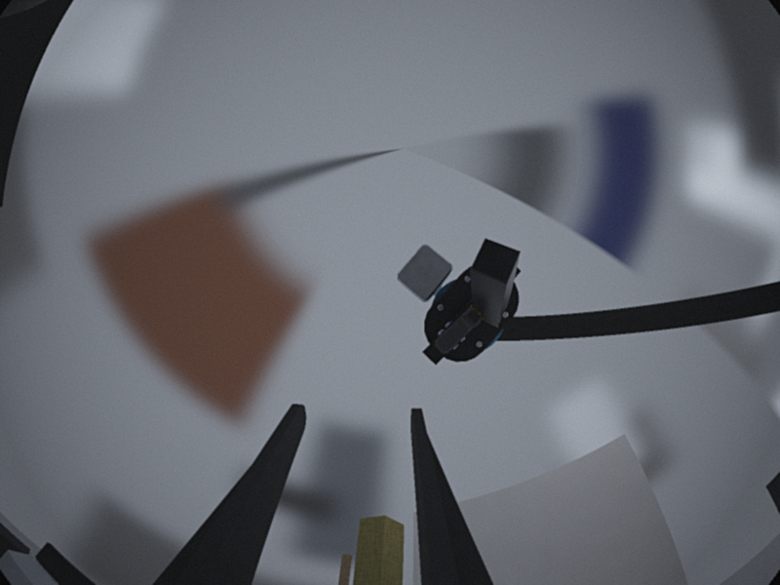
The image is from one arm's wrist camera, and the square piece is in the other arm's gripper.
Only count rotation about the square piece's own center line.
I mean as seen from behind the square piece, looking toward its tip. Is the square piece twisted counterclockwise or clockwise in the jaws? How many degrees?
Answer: Clockwise, 17°
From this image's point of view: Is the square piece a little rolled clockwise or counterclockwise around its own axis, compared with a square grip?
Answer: Counterclockwise
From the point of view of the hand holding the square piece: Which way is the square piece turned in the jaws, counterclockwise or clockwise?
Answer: Clockwise
